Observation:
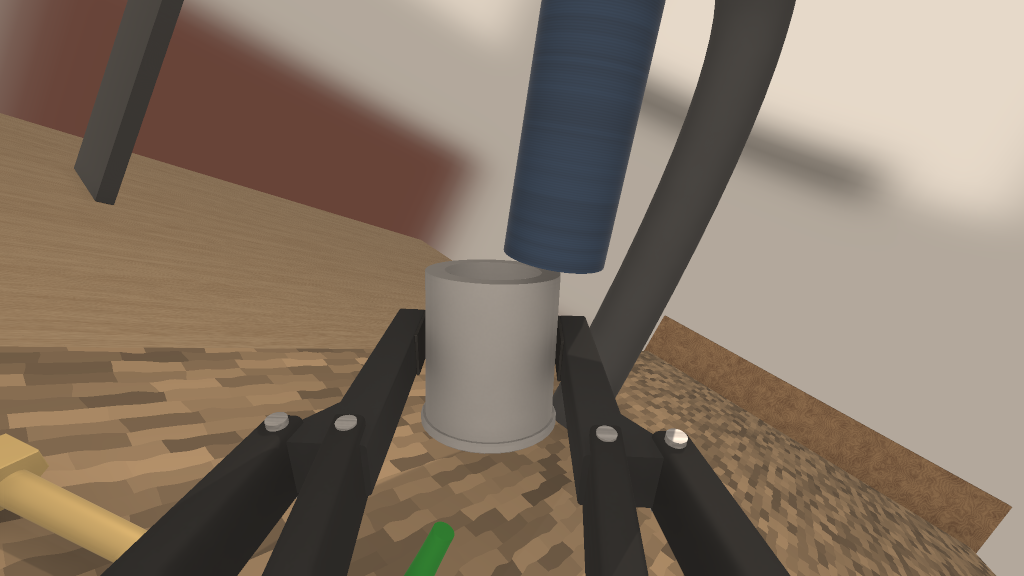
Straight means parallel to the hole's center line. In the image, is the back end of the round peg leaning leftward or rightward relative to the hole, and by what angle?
Rightward, 6.6°

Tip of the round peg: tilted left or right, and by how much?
Left by 6.6°

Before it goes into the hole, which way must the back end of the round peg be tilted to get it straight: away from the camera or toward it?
The back end must be tilted 6.5° away from the camera.

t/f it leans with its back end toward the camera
true

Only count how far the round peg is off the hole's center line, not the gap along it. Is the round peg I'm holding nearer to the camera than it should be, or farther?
It's nearer than it should be.

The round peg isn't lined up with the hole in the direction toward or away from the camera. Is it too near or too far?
Too near

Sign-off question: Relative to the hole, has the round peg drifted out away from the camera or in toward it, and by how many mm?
In toward the camera, 6.1 mm

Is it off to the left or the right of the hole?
right

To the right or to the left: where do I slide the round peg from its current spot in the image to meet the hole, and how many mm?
To the left, 19.1 mm

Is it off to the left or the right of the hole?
right
